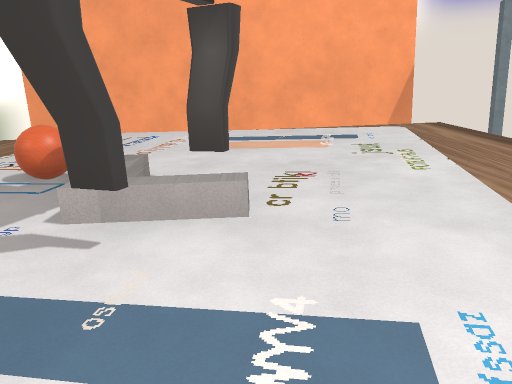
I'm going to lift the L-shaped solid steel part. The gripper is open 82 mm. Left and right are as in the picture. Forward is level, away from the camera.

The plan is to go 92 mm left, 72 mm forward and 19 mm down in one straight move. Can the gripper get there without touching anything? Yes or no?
No
